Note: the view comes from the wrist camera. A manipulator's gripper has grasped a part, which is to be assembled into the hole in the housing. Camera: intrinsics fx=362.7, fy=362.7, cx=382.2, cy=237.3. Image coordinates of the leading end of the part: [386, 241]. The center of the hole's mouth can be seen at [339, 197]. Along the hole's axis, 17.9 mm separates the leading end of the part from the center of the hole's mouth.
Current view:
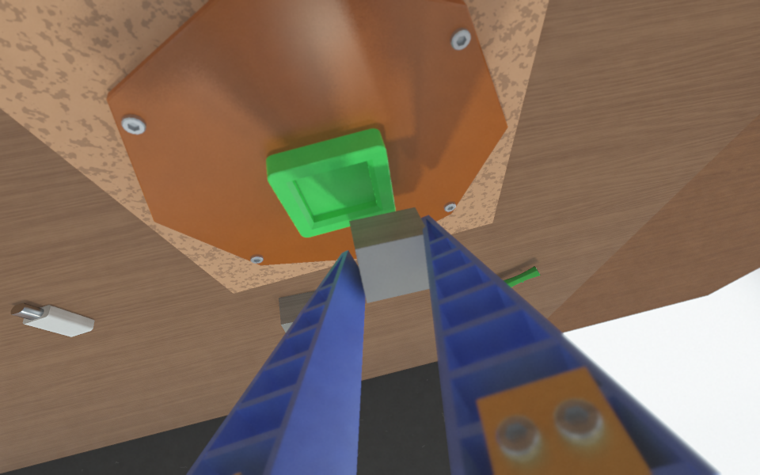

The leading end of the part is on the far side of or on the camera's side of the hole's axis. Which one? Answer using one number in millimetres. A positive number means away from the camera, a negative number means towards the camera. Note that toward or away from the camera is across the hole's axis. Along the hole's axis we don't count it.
14.6
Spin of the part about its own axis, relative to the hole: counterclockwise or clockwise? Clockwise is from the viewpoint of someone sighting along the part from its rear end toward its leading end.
clockwise
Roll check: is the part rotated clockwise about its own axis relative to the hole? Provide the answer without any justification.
yes
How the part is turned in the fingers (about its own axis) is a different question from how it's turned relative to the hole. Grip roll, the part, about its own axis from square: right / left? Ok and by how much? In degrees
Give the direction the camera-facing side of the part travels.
right, 19.1 degrees
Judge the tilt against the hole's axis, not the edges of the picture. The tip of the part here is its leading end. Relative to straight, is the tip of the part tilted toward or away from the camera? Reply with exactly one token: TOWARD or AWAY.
AWAY
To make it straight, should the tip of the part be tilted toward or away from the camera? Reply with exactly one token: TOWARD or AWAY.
TOWARD
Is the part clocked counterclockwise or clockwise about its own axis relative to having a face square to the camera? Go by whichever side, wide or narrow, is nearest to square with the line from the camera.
clockwise
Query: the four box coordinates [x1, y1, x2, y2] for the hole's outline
[292, 164, 378, 226]
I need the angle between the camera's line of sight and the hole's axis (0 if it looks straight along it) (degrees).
50.9 degrees
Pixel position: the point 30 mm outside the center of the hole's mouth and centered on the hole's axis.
[352, 257]
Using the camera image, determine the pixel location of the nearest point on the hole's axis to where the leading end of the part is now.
[346, 232]
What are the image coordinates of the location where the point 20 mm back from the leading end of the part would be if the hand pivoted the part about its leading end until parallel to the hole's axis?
[398, 281]
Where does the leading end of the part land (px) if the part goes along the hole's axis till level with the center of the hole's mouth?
[377, 209]
